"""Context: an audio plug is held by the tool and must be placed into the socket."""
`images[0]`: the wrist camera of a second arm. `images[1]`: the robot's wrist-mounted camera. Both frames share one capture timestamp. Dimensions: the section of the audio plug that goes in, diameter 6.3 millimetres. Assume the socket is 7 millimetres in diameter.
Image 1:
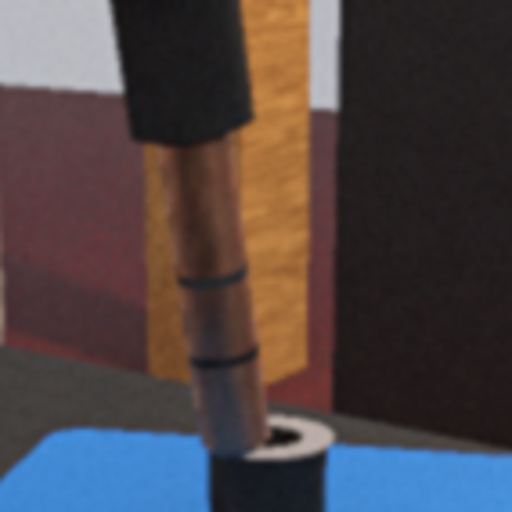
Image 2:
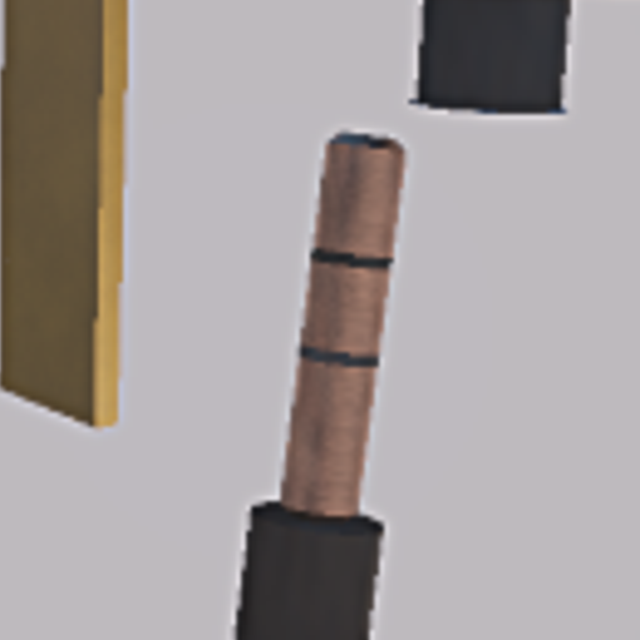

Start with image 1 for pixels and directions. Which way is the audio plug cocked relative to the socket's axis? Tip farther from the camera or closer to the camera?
farther

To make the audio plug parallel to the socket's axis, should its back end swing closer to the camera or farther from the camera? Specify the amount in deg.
farther, 6 deg

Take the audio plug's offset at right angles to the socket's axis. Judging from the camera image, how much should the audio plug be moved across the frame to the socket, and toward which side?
2.9 mm toward the right

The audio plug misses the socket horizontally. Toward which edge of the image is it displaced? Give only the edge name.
left

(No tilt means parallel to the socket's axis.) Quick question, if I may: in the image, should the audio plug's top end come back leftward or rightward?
It should come back 7° rightward.

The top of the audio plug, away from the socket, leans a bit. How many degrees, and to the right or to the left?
7° to the left

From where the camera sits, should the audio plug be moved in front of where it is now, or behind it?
behind
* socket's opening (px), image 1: (267, 437)
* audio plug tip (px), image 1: (236, 447)
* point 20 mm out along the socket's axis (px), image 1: (268, 232)
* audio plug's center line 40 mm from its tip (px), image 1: (175, 7)
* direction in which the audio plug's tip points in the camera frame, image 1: [0.18, 0.89, 0.42]
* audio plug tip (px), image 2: (368, 135)
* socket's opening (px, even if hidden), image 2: (488, 105)
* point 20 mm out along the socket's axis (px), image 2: (469, 351)
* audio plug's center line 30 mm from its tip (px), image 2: (317, 517)
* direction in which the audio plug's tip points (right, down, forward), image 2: [0.13, -0.99, -0.10]
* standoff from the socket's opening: 2.4 mm
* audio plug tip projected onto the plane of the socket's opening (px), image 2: (369, 104)
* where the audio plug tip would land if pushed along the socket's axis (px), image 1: (236, 471)

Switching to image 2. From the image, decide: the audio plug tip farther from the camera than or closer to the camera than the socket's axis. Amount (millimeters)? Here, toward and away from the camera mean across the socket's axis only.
closer, 4.8 mm

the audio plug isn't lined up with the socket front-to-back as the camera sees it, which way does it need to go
back, away from the camera
